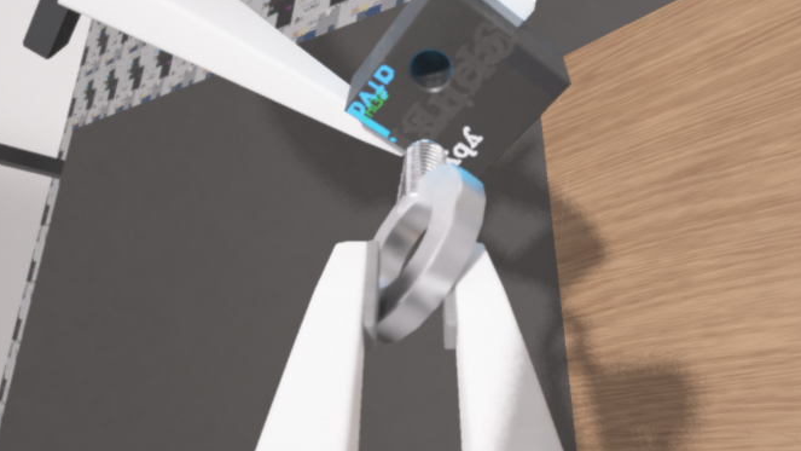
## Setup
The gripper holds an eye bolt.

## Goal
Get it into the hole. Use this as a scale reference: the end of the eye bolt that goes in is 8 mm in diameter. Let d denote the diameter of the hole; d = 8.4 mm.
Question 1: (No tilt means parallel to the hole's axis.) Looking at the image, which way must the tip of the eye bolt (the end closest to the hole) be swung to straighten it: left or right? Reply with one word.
left

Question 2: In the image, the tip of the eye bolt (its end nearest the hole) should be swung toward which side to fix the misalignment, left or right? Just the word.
left

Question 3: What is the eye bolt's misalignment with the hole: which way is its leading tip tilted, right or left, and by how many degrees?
Right, 2.7 degrees

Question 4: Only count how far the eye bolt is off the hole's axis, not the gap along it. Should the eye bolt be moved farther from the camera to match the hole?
No

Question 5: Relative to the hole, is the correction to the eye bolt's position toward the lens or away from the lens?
Toward the lens

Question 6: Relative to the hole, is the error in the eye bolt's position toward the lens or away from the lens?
Away from the lens
